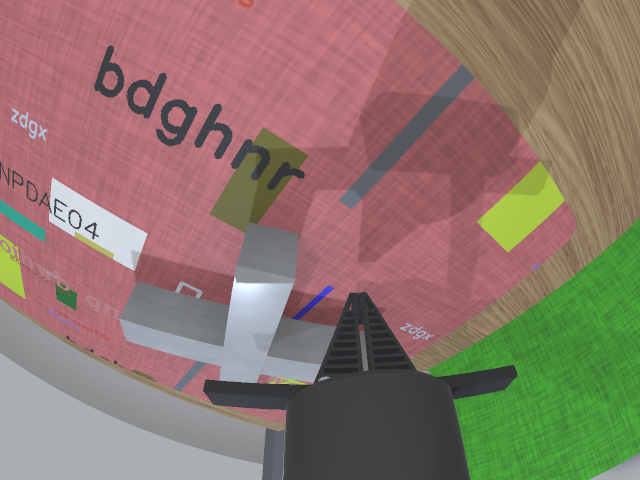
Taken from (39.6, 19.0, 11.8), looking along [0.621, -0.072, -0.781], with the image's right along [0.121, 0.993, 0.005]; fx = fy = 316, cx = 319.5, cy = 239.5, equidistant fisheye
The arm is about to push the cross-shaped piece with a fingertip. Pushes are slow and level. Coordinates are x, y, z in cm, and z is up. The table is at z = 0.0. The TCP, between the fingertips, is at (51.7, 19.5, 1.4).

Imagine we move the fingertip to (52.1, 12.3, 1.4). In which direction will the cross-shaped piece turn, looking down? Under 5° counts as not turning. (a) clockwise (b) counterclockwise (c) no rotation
b

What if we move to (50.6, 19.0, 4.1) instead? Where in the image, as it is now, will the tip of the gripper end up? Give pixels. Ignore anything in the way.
(351, 328)

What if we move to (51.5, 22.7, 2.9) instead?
(426, 309)
